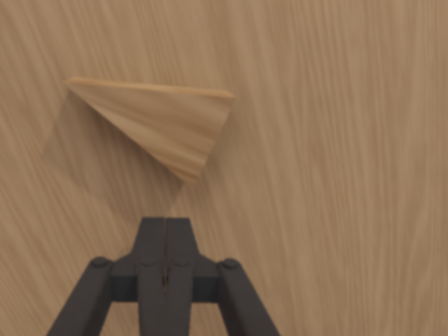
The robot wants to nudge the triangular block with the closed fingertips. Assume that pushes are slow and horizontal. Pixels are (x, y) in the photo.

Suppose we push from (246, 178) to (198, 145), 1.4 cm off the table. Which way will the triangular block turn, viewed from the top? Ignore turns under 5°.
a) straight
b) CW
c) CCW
a
